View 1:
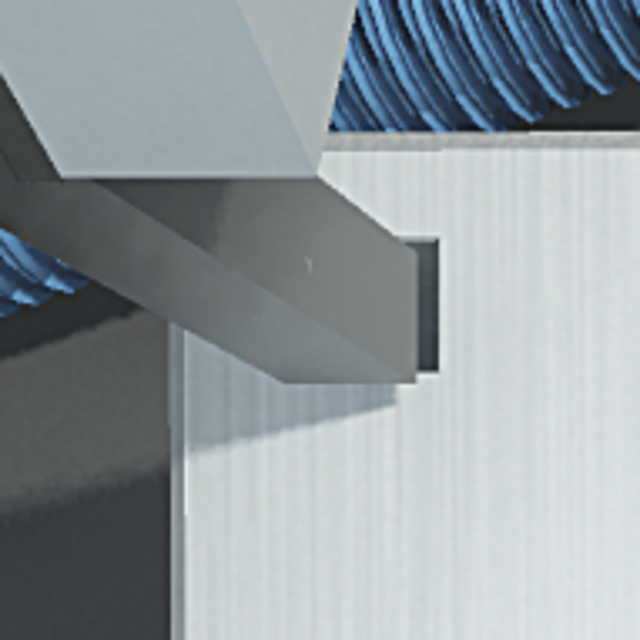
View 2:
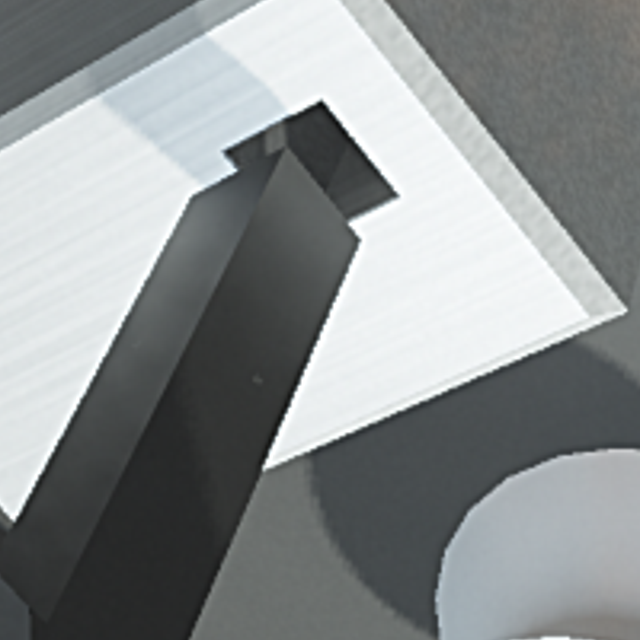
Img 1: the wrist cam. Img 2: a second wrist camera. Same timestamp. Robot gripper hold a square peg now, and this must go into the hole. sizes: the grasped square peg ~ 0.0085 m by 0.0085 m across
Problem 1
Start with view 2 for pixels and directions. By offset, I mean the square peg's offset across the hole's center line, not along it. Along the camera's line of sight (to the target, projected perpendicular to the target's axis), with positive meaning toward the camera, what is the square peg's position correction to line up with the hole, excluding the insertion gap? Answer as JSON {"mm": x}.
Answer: {"mm": 2}
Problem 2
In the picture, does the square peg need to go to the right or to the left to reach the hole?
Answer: It needs to go to the right.
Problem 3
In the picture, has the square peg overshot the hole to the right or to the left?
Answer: It has overshot to the left.
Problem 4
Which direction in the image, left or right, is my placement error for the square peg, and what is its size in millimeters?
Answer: Left, 1 mm
